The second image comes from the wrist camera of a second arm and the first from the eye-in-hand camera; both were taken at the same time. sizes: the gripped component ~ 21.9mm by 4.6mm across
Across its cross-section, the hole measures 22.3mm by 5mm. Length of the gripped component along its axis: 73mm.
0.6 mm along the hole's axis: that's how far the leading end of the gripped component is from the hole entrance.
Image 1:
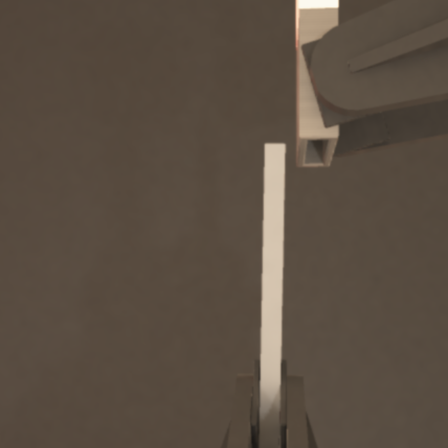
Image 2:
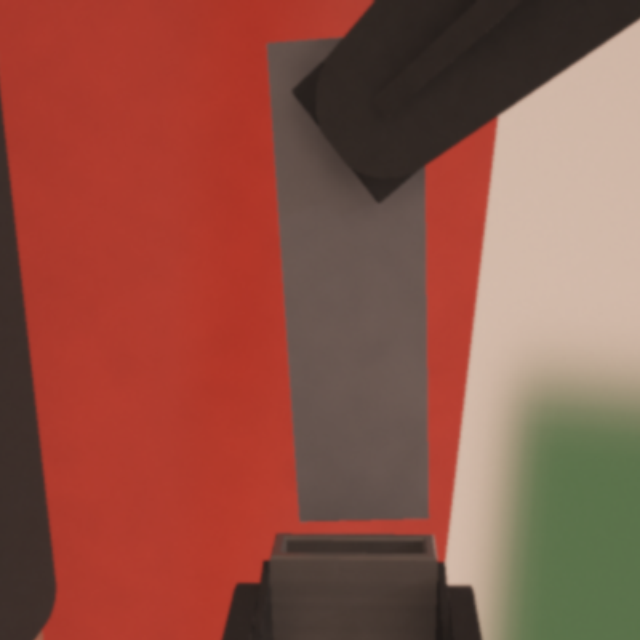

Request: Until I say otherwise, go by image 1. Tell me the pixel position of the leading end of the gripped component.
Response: (275, 155)
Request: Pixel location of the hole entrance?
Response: (315, 153)
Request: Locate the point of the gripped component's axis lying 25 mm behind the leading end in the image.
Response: (273, 254)
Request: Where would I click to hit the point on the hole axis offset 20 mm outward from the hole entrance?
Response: (316, 232)
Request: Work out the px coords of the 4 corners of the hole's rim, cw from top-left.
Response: (307, 140), (329, 140), (322, 165), (304, 165)
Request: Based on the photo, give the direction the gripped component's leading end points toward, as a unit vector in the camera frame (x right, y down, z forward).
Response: [0.02, -1.00, -0.01]
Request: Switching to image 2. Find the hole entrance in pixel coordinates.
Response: (353, 544)
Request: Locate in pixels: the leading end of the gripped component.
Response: (363, 515)
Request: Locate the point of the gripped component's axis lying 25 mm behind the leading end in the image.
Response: (358, 372)
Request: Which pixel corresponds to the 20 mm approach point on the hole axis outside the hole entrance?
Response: (352, 426)
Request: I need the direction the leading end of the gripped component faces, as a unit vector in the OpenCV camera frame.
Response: [0.06, 0.93, 0.35]
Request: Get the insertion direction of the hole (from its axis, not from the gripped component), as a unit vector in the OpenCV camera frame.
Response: [0.03, 0.93, 0.37]
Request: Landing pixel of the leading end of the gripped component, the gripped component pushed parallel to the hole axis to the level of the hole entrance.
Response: (363, 518)
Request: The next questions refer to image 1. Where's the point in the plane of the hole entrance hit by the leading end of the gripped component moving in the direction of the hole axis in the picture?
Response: (275, 152)
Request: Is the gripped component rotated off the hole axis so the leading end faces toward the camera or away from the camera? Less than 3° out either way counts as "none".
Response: none
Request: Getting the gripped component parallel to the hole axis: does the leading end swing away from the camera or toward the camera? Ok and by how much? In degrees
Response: away, 2°
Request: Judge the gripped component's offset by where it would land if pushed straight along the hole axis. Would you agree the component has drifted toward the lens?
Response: Yes
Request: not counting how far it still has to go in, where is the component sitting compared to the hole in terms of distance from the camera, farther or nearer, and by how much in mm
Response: nearer, 1.7 mm
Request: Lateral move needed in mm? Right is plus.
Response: 10.1 mm
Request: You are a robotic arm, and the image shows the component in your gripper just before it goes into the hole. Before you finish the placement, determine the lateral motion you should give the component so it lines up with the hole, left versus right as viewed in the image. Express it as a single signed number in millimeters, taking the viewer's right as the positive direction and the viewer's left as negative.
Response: +10.1 mm
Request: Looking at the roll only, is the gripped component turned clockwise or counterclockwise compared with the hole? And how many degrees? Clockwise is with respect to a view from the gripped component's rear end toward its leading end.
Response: 0°
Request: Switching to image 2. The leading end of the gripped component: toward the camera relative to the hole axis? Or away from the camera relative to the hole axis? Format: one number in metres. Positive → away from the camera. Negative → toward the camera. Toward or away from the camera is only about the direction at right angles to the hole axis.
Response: 0.0101
